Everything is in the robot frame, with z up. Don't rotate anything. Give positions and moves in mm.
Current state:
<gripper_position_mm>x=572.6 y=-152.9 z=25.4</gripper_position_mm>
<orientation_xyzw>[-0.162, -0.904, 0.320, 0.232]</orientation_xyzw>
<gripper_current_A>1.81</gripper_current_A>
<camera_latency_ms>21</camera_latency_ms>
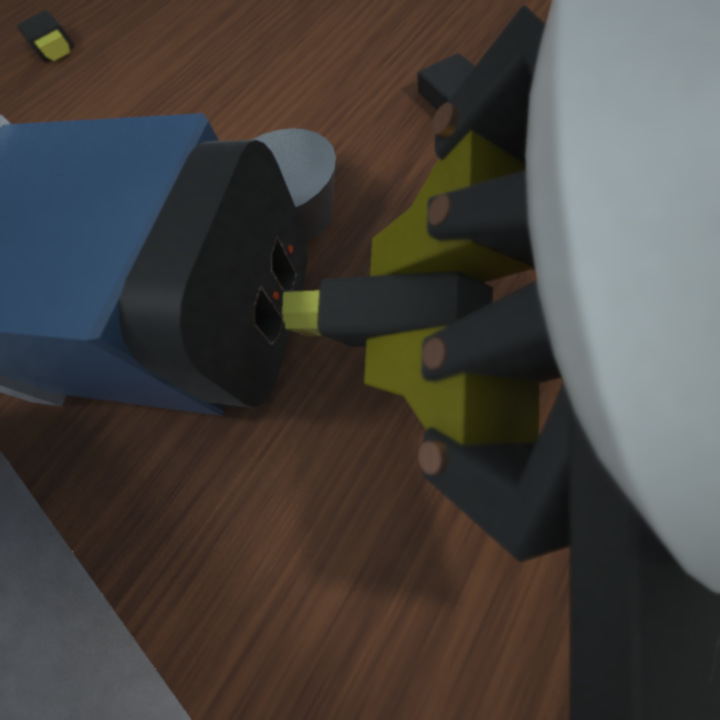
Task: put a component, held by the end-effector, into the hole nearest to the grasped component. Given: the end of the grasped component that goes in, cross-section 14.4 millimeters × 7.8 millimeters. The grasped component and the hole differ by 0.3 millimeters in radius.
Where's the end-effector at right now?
x=572.6 y=-152.9 z=25.4
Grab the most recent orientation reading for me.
[-0.162, -0.904, 0.320, 0.232]
